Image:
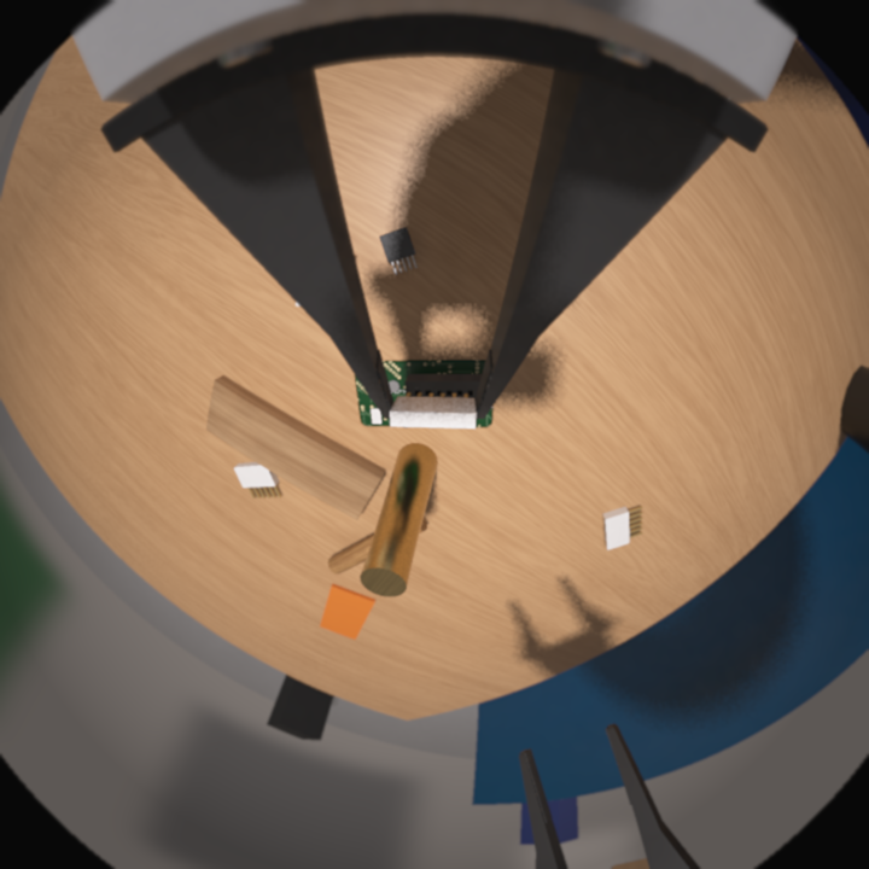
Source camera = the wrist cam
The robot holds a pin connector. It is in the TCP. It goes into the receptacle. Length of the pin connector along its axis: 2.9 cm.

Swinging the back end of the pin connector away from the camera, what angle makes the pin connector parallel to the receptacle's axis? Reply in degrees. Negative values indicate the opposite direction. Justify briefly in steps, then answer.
If it were straight, the pin connector would be seen about 21° from end-on
It's seen about 19° from end-on
Its back end leans 21 - 19 = 2° closer to the camera, so its leading end points farther from the camera
Final answer: +2
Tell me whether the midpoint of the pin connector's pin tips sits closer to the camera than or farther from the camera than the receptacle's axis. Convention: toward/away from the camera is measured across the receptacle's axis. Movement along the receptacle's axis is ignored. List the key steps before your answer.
Leading end at (437, 394), receptacle at (443, 393)
Gap along the axis ≈ 11.3 mm
Pushed straight in, it lands at (439, 386)
Its miss has a component of 5.1 px closer to the camera
Scale that way ≈ 1.97 px/mm
Offset = 5.1 / 1.97 = 2.6 mm
Final answer: Closer
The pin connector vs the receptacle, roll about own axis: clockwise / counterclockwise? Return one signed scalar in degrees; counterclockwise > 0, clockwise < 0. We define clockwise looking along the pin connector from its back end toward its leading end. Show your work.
Across its leading end, its midline runs from (407, 394) to (467, 395)
Matched to the receptacle, that would run from (407, 395) to (467, 394)
So it's rolled about 2° clockwise
Final answer: -2
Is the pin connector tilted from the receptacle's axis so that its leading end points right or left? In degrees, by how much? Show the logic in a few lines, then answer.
Leading end at (437, 394)
20 mm back along its center line: (434, 411)
If it were straight, that would be at (432, 412)
The difference has a component of 1.4 px right
At about 2.57 px/mm, that's 1.4 / 2.57 = 0.5 mm
Its back end leans asin(0.5 / 20) = 1° that way, so its leading end points left
Final answer: Left, 1 degree
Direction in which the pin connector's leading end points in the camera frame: [0.07, -0.43, 0.90]
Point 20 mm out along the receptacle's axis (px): (440, 409)
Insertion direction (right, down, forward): [0.10, -0.45, 0.89]
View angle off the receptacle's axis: 20 degrees
